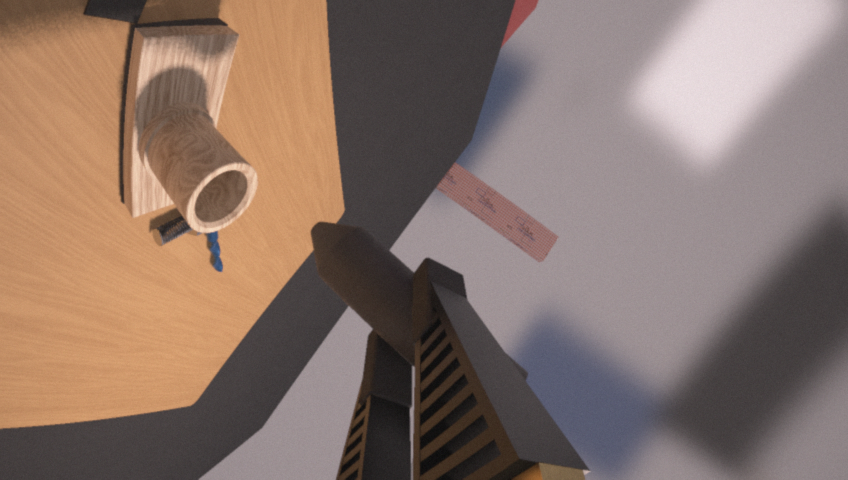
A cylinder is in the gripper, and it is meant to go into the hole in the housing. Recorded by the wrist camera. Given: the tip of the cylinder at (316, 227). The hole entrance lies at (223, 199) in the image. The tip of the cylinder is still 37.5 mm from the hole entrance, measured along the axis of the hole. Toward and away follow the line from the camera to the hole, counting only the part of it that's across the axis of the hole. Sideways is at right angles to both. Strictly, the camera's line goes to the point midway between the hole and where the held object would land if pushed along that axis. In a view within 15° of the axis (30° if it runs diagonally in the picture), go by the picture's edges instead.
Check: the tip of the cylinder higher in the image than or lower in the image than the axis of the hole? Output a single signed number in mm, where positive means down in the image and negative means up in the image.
-19
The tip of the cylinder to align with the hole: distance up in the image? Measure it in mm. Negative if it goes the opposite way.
-19
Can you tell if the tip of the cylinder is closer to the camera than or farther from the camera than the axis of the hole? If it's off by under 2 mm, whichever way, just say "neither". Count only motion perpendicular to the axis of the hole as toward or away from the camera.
farther
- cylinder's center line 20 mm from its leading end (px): (351, 261)
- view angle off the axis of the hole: 52.9 deg
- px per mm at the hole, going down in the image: 2.4
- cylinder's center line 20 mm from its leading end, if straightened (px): (351, 261)
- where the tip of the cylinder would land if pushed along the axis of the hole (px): (261, 172)
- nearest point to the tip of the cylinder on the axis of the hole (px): (277, 259)
